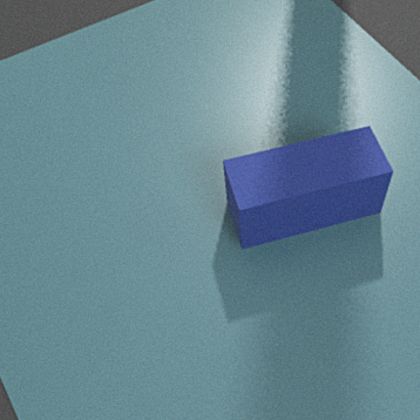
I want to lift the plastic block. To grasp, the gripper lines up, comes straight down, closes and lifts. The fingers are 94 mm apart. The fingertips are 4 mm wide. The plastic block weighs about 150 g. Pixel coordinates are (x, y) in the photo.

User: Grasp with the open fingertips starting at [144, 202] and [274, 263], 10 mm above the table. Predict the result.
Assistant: A finger catches its edge, and pushes it aside.
